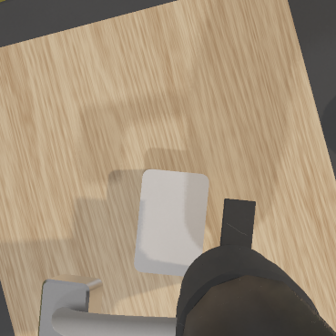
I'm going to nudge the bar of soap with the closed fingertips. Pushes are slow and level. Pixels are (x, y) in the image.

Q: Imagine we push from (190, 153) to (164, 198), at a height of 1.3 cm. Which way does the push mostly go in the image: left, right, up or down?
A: down

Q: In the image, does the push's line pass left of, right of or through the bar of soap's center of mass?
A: Left of it

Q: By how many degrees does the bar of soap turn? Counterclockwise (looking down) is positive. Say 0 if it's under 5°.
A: 12
